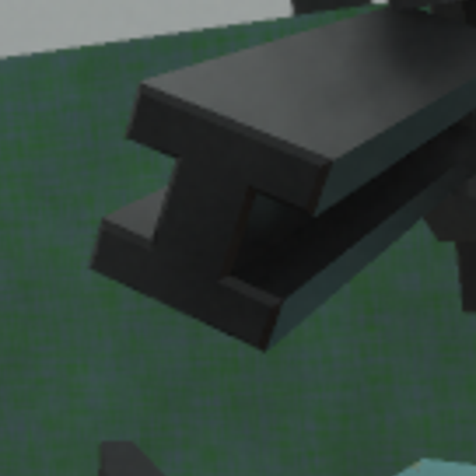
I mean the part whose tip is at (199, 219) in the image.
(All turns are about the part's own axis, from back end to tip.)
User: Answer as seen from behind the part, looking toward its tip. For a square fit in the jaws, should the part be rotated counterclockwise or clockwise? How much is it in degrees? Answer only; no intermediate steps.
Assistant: Clockwise, 26.7 degrees
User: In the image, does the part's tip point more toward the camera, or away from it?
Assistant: Toward
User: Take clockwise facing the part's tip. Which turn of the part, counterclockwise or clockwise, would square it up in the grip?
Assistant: Counterclockwise
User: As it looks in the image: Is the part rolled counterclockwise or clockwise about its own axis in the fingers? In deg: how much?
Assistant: Clockwise, 26.7 degrees
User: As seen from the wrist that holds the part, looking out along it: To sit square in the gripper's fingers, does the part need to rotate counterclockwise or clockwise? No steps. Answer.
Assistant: Clockwise
